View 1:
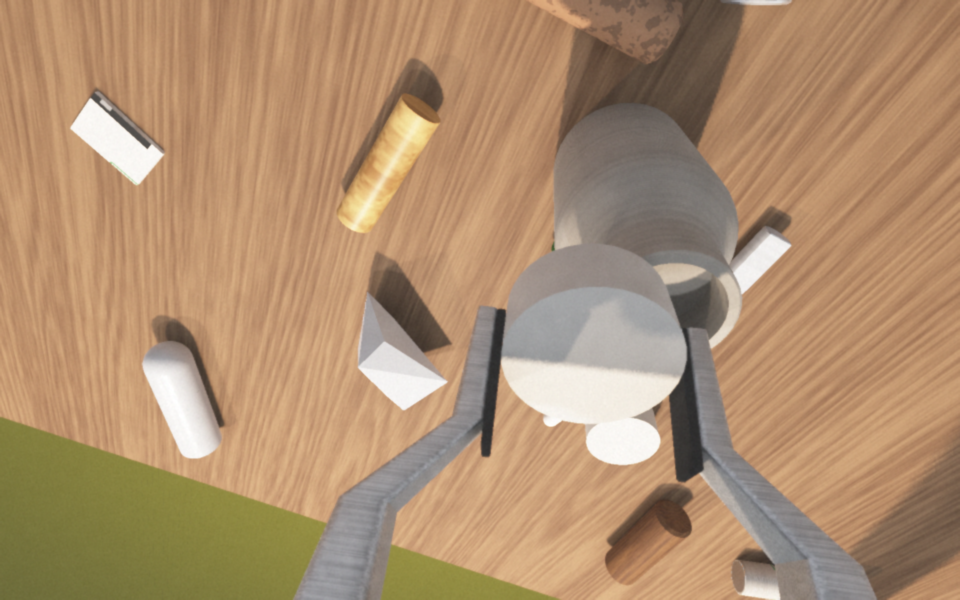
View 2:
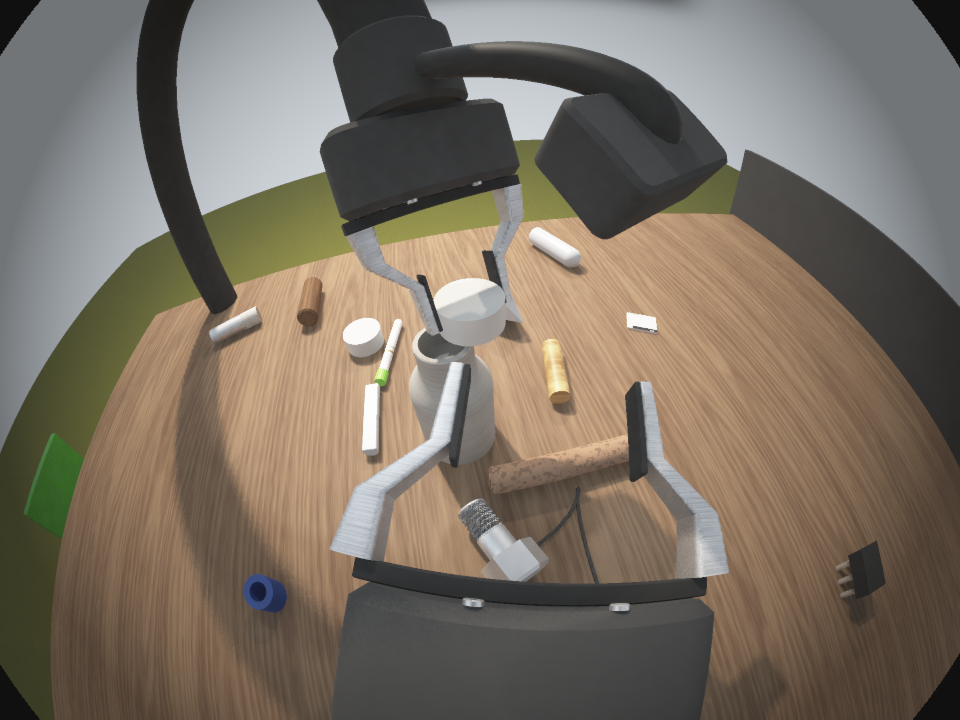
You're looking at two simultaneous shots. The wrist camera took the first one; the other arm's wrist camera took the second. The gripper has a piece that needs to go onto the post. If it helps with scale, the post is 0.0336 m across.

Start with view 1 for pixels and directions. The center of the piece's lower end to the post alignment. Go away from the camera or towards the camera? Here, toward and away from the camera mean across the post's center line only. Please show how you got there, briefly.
View 1: leading end at (586, 313), post at (666, 313)
View 2: leading end at (471, 323), post at (442, 340)
Let g be the gap along the axis, d the offset away from view 1's camera, and s the offset to the right in view 1
s ≈ -18.1 mm
In view 1 it looks -5.2 mm out along the axis: 0.62 g + 0.78 d + 0.09 s = -5.2
In view 2 it looks 17.8 mm across the axis (right is positive): -0.67 d - 0.74 s = 17.8
Solving: g = 2.5 mm, d = -6.6 mm
Answer: away
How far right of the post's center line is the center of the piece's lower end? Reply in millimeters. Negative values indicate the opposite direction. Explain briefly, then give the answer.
Leading end at (586, 313), post at (666, 313)
Gap along the axis ≈ 2.6 mm
Pushed straight on, it lands at (585, 306)
Its miss has a component of 78.2 px left
Scale that way ≈ 4.32 px/mm
Offset = 78.2 / 4.32 = 18.1 mm
Answer: -18.1
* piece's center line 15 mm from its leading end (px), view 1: (590, 354)
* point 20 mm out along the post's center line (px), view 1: (685, 370)
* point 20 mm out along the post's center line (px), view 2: (437, 312)
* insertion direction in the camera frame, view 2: [0.07, 0.68, 0.73]
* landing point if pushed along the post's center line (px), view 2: (471, 326)
